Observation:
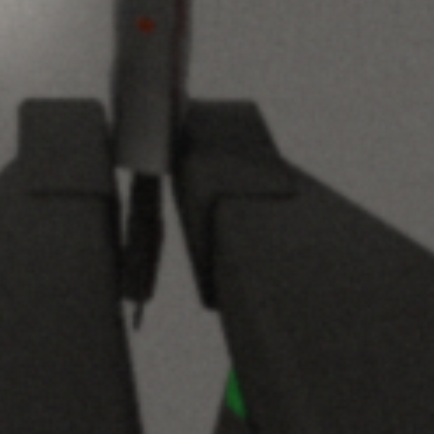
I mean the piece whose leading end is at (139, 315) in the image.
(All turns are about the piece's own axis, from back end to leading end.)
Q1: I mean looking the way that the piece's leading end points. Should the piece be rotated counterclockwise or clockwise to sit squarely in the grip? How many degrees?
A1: counterclockwise, 13 deg
